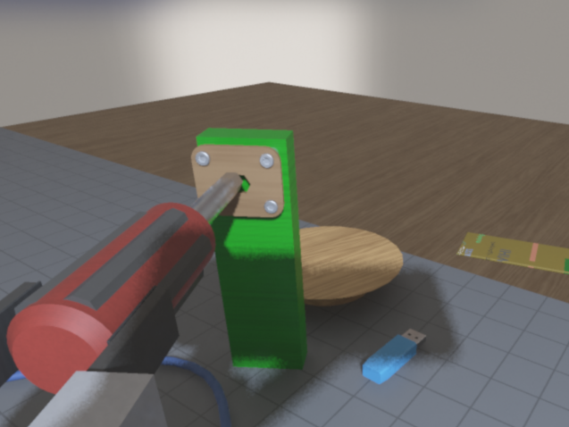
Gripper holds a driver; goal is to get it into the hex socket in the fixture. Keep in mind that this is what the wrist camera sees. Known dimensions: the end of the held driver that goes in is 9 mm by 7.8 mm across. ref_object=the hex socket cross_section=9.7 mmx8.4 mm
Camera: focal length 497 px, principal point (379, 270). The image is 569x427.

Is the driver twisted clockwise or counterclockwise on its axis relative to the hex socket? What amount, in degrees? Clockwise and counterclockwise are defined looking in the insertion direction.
0 deg
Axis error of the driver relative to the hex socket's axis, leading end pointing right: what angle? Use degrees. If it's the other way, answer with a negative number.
-1
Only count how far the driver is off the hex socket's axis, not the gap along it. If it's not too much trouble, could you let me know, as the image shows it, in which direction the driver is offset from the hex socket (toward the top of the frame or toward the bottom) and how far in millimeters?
Toward the top of the frame, 4.0 mm
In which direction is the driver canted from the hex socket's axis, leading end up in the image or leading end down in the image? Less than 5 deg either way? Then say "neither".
neither
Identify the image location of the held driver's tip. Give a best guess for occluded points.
(233, 181)
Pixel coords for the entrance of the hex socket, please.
(239, 184)
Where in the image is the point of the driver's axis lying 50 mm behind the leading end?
(190, 225)
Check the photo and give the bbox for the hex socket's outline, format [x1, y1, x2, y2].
[229, 174, 250, 193]
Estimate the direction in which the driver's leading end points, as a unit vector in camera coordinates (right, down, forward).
[0.02, -0.45, 0.89]
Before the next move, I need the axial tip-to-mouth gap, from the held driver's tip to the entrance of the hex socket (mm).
7.8 mm
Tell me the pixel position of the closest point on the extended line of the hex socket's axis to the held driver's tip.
(234, 190)
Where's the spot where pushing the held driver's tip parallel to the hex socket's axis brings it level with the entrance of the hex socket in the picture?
(238, 175)
